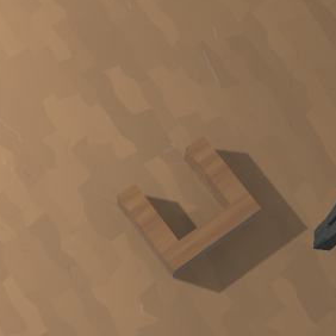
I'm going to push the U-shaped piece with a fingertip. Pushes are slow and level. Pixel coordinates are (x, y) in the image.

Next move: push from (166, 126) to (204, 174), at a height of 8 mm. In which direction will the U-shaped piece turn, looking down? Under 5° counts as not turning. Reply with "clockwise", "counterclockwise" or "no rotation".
clockwise
